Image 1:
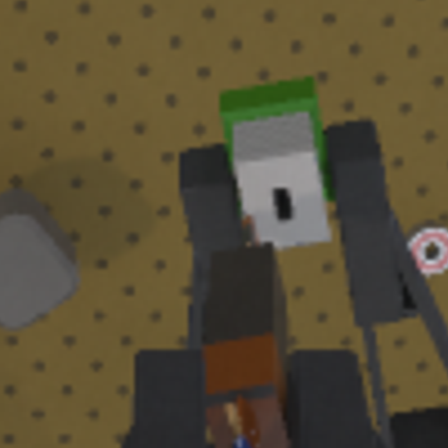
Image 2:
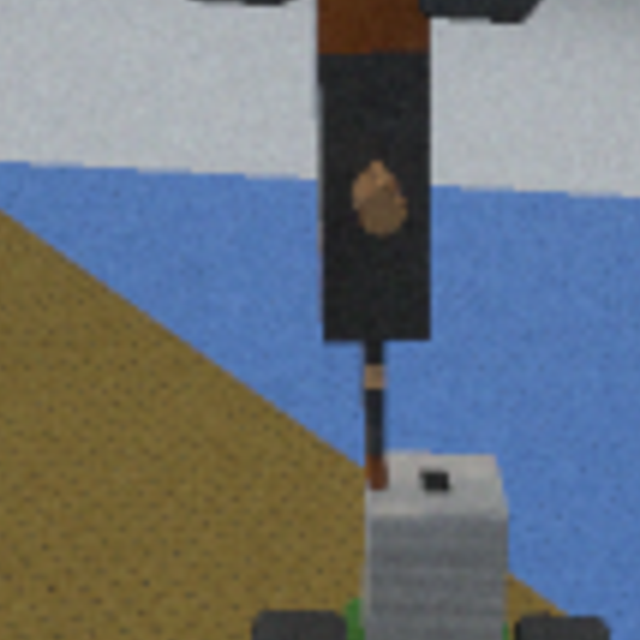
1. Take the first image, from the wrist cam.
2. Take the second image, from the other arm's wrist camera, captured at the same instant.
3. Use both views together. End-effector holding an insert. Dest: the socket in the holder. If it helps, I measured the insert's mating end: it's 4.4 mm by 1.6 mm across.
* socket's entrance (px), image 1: (283, 204)
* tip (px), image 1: (250, 229)
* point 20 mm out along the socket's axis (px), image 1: (290, 278)
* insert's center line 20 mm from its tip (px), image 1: (248, 305)
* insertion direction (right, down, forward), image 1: [-0.01, -0.46, 0.89]
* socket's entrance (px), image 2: (435, 481)
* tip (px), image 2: (375, 480)
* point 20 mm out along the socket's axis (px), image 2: (444, 242)
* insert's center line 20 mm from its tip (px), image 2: (372, 237)
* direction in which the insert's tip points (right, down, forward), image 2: [0.02, 0.94, 0.35]
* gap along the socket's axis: 0.9 mm
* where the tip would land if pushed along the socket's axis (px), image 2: (375, 490)
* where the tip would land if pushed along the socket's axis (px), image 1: (250, 226)

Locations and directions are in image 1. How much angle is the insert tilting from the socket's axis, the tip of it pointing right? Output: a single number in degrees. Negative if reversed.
2

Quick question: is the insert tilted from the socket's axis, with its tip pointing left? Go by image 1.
no

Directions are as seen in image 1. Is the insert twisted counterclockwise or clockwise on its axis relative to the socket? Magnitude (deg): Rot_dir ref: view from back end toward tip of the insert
Can't tell exactly from this view: probably between 4° clockwise and 33° counterclockwise. A closer look or another angle would help.

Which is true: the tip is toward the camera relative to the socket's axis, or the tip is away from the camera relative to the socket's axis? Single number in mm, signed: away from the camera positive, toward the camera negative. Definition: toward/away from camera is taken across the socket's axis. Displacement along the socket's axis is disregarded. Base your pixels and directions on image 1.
2.9

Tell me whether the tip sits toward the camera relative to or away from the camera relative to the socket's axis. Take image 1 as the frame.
away

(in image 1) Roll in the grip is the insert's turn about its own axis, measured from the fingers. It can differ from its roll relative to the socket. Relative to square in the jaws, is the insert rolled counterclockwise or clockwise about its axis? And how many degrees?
Unclear from this view: somewhere between 18° clockwise and 19° counterclockwise. I'd look again from closer, or from another side.

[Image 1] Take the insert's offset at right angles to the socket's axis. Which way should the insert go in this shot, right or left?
It should go right.

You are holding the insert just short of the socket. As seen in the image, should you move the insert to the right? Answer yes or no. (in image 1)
Yes

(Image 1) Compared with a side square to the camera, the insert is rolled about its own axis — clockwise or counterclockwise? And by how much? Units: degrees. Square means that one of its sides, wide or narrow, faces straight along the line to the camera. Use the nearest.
Unclear from this view: probably between 14° clockwise and 23° counterclockwise. I'd look again from closer, or from another side.
